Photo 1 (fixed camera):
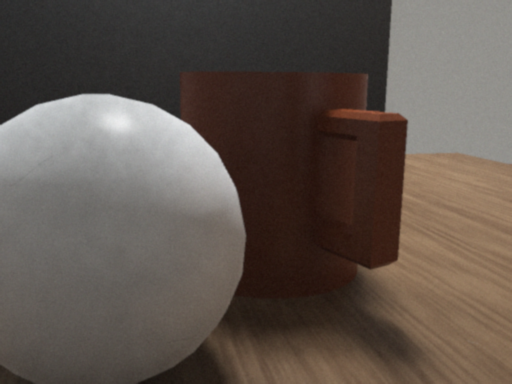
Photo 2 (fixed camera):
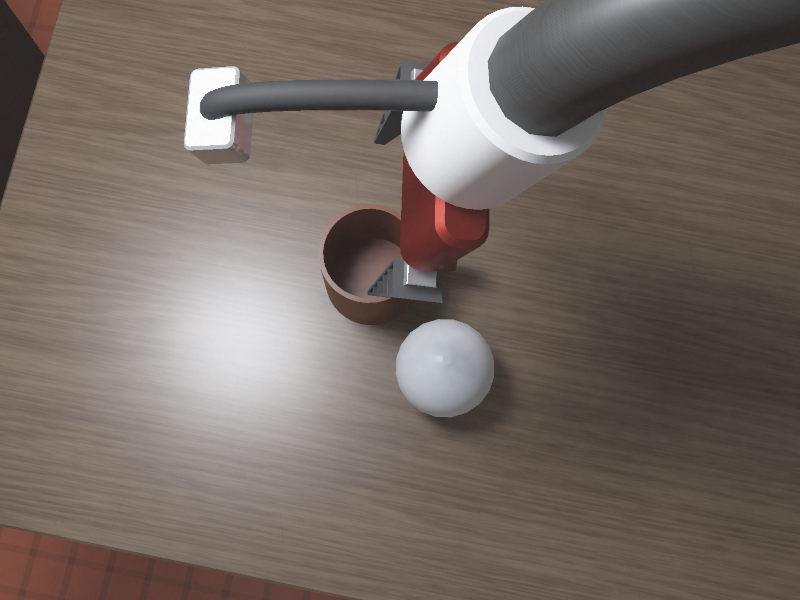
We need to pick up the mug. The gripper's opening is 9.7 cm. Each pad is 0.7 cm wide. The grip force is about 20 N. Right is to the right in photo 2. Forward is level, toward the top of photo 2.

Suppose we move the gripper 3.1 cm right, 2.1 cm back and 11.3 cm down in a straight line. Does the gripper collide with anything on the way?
Yes
